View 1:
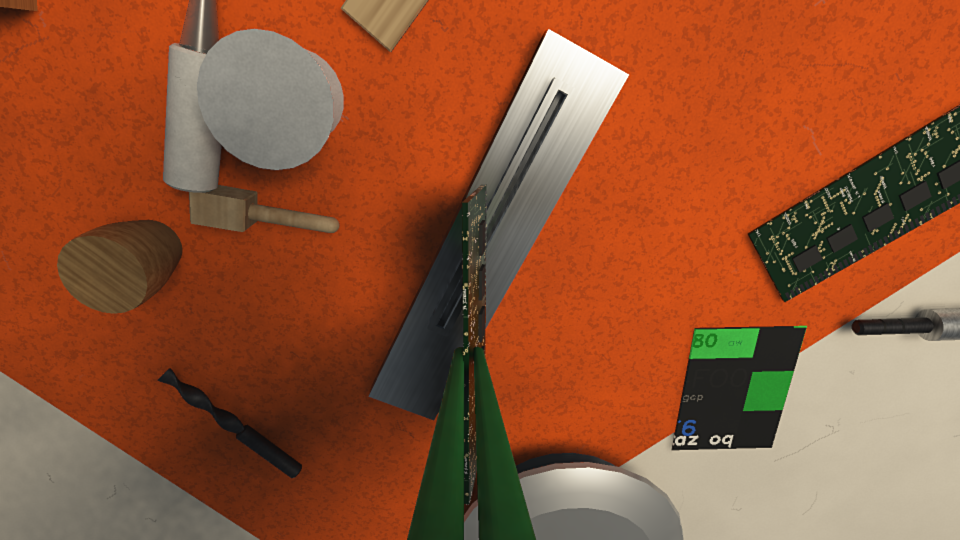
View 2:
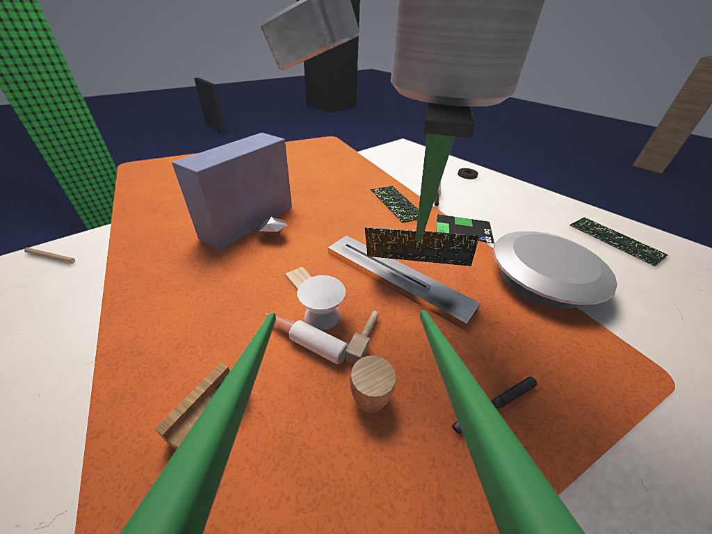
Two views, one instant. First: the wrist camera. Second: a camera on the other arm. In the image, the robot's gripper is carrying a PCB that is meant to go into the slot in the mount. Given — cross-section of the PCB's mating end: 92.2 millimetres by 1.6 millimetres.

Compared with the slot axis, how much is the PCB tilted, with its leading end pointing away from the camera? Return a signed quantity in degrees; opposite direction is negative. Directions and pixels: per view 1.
+7
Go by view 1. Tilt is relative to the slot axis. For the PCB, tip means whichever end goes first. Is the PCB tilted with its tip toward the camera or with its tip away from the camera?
It's tilted 7° with its tip away from the camera.
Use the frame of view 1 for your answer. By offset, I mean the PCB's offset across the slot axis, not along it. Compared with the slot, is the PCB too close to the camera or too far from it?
Too far
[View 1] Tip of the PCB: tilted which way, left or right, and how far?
9° to the right
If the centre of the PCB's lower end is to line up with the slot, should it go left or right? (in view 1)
Right
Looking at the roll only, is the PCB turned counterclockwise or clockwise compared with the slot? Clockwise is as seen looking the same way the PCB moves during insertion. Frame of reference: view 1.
Counterclockwise
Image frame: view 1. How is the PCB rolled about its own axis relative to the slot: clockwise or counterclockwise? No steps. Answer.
Counterclockwise
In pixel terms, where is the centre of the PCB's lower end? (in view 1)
[483, 318]
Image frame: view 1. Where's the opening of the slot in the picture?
[495, 220]
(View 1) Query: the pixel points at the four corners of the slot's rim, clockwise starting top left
[556, 95], [563, 99], [445, 324], [438, 322]
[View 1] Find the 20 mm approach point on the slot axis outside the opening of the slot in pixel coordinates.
[499, 239]
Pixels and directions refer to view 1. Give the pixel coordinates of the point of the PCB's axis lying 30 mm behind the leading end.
[469, 359]
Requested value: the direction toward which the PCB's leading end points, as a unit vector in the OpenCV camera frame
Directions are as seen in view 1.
[0.14, -0.29, 0.95]
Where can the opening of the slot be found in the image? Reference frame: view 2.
[383, 264]
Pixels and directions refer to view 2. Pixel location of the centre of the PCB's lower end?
[417, 260]
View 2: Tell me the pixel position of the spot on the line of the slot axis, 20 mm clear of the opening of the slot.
[385, 247]
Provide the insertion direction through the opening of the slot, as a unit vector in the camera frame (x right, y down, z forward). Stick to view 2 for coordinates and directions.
[-0.04, 0.77, 0.64]
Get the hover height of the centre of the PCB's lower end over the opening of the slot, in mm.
14.5 mm
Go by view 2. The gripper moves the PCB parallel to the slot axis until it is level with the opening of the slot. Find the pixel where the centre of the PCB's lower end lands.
[414, 272]
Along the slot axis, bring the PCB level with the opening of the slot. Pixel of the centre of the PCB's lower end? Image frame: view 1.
[482, 299]
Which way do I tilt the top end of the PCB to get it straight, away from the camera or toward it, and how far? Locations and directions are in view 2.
Away from the camera, 10 degrees
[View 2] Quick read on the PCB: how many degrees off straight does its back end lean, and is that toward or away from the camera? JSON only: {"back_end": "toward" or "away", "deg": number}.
{"back_end": "toward", "deg": 10}
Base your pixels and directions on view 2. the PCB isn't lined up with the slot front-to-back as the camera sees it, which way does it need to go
back, away from the camera
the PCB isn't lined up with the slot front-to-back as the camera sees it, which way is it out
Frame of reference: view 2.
forward, toward the camera
